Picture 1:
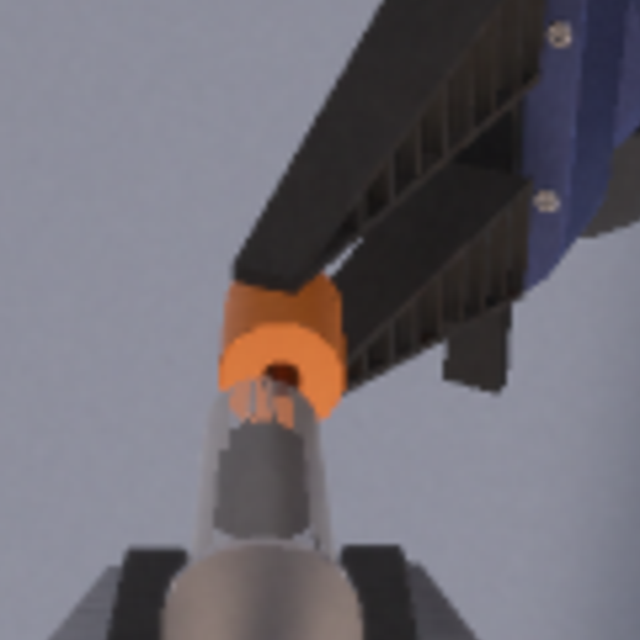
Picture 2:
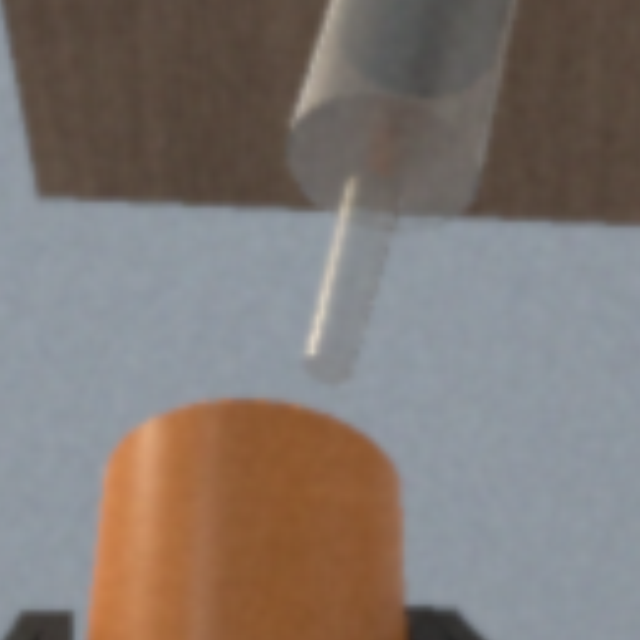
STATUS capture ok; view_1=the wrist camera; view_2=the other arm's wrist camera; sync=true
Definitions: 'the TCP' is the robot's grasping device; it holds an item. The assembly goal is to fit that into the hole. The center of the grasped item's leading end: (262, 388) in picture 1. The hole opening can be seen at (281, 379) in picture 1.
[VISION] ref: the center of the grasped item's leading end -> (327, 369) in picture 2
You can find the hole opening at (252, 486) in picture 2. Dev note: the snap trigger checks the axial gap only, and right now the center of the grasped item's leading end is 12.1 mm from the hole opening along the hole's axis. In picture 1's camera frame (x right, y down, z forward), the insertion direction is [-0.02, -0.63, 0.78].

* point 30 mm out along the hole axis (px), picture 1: (279, 483)
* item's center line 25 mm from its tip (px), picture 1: (262, 445)
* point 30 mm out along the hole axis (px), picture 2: (265, 164)
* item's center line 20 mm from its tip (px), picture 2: (379, 172)
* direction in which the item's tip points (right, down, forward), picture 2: [-0.28, 0.68, -0.68]
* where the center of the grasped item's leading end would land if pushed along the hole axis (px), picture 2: (327, 513)
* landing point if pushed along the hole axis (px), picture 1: (263, 350)

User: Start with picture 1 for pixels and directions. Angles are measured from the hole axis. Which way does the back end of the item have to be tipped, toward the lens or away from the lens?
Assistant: Away from the lens

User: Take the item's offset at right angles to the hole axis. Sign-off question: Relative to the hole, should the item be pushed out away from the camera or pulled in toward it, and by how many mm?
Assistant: Out away from the camera, 4.9 mm

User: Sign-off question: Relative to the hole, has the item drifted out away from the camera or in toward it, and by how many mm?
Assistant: In toward the camera, 4.9 mm

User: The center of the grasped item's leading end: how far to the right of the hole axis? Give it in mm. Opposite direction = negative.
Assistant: -2.8

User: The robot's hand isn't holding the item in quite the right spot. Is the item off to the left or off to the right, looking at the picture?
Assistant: It's off to the left.

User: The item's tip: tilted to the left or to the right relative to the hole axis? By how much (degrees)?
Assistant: 1° left

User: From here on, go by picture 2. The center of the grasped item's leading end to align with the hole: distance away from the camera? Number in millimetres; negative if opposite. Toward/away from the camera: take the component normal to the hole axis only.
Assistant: -2.7

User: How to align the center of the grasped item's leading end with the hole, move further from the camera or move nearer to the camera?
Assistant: nearer

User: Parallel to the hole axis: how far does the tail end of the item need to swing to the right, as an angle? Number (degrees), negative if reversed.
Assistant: -12
